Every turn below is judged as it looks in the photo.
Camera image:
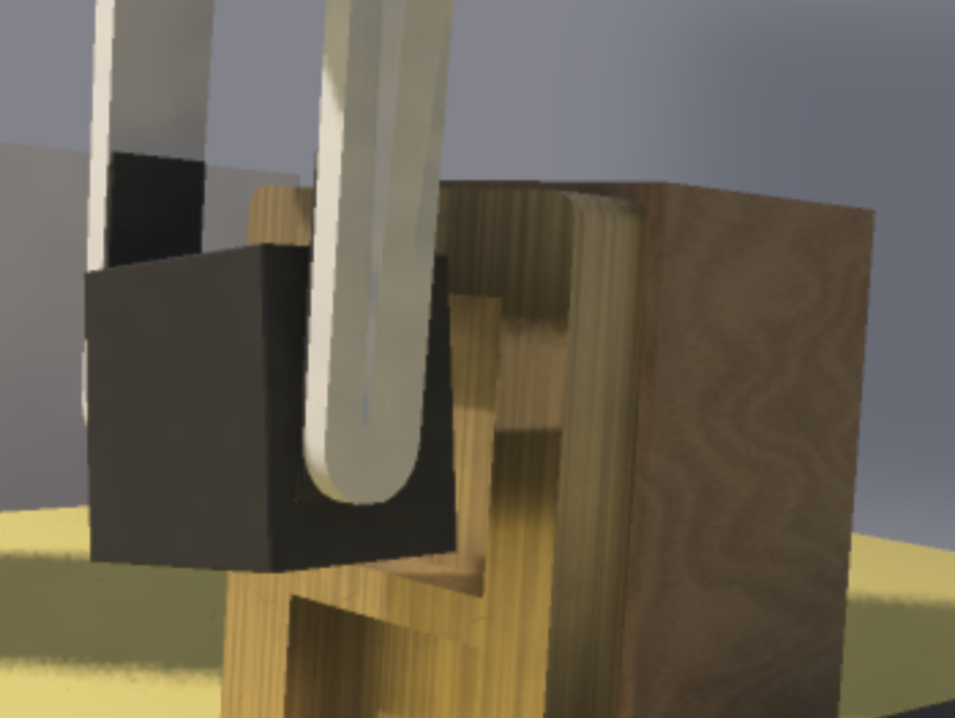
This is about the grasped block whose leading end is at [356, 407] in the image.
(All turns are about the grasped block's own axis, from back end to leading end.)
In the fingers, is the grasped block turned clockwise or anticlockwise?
anticlockwise
